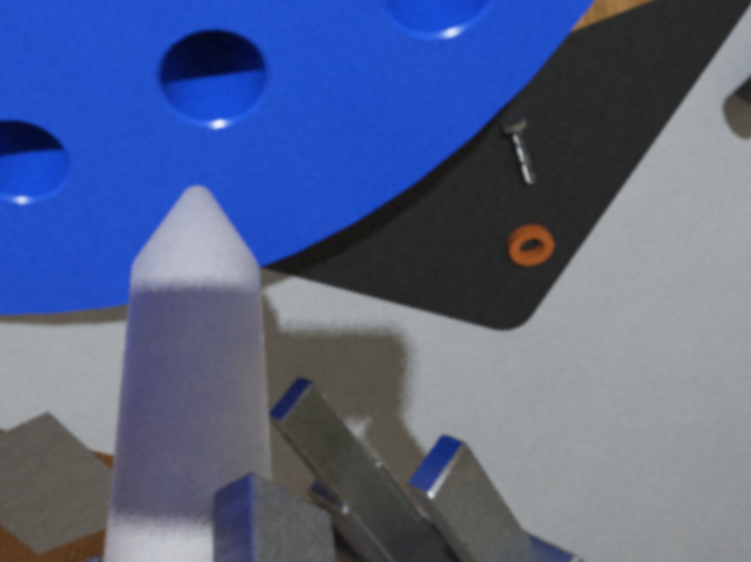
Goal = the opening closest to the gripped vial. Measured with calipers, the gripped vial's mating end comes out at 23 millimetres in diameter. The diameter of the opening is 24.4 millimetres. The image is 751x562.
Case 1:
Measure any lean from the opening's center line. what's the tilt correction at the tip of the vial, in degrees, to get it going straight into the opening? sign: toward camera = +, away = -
-1.7°
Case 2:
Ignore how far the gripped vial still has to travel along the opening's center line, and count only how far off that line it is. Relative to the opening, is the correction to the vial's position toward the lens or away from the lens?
Toward the lens
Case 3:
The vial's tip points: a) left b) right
b
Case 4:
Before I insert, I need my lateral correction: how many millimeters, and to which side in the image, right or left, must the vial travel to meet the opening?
4.3 mm, right
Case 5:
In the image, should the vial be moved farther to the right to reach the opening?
Yes
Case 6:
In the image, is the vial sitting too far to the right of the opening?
No
